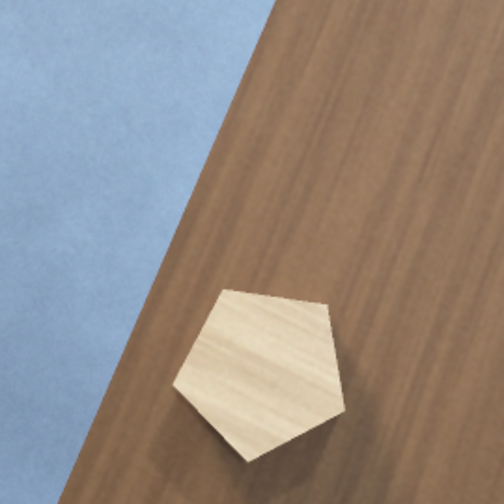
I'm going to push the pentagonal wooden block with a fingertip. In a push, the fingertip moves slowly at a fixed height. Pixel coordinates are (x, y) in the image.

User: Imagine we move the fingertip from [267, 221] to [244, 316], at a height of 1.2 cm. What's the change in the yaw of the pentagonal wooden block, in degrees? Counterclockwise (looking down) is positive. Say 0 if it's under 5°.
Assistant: 10
